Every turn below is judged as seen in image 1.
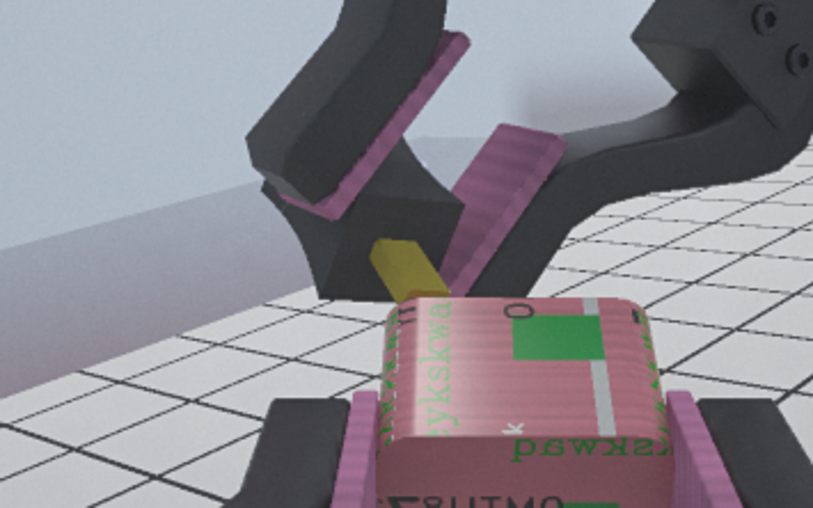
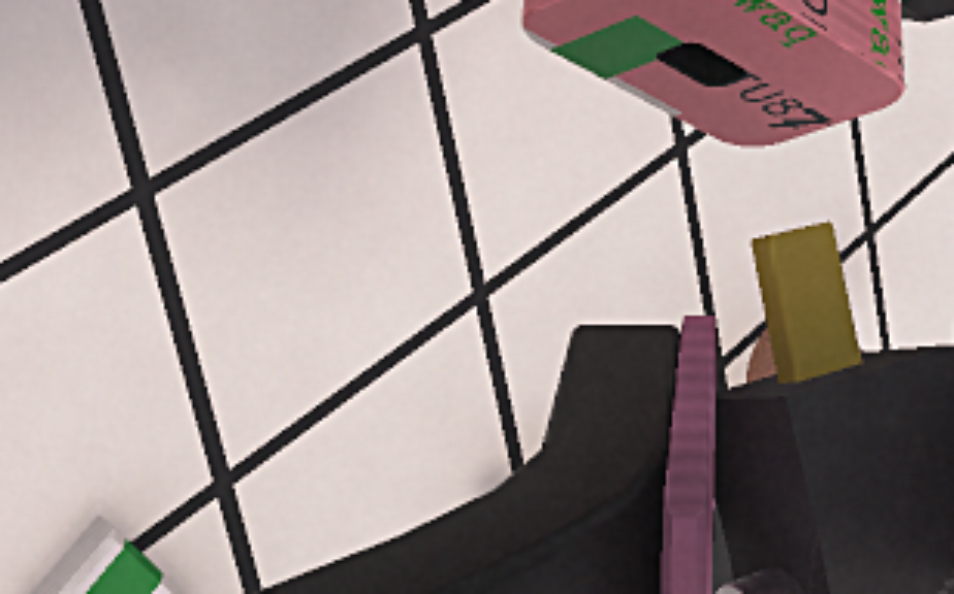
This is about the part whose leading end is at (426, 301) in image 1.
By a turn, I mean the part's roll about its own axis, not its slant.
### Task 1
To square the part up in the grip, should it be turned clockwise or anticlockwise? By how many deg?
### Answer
Clockwise, 30°
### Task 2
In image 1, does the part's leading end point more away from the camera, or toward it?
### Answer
Toward
